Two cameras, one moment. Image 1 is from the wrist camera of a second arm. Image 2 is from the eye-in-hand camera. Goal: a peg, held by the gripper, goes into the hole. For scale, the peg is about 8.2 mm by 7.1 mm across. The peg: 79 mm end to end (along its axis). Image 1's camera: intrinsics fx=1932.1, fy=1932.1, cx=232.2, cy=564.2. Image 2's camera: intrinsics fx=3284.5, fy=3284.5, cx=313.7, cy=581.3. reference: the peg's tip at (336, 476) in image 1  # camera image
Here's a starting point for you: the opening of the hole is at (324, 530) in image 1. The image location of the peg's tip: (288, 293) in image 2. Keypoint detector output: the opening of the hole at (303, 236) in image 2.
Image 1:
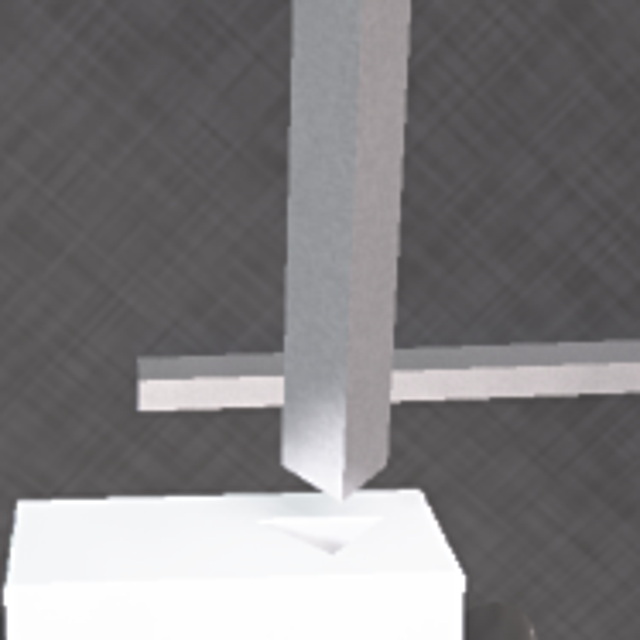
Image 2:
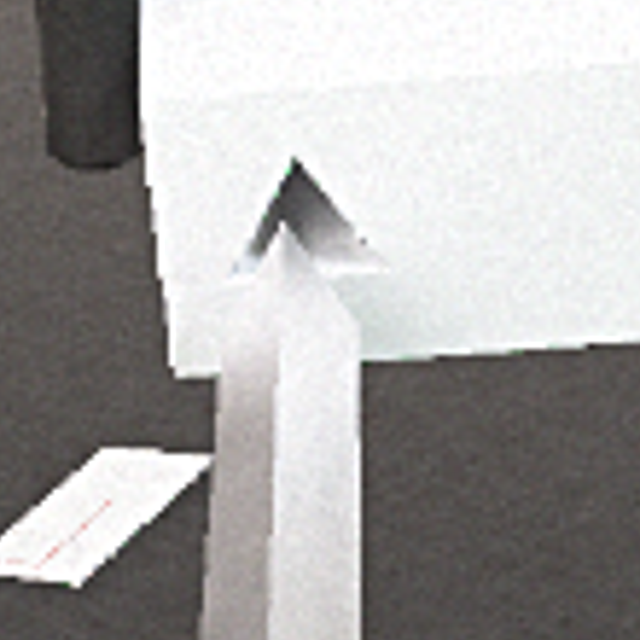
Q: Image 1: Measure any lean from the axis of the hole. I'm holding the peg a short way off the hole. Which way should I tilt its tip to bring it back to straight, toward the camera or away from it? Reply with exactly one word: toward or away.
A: toward

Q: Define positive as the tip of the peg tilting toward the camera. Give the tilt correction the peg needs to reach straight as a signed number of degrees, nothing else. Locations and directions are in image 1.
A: 6.6
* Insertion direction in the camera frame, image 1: [0.01, 0.94, 0.34]
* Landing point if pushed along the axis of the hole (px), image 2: (287, 261)
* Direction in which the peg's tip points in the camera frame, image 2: [0.01, -0.51, 0.86]

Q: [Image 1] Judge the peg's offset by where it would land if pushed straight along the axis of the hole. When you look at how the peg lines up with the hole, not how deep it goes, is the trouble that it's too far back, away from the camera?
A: Yes

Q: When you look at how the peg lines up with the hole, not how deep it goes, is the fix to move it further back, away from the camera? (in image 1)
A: No
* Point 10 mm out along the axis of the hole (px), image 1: (325, 402)
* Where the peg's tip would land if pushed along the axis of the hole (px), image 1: (336, 522)
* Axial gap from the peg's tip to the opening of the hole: 4 mm
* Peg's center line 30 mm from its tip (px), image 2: (279, 541)

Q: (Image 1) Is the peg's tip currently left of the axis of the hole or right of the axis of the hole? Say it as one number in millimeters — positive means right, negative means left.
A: +1

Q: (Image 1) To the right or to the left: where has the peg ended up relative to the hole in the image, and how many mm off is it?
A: To the right, 1 mm
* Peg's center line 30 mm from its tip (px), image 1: (352, 80)
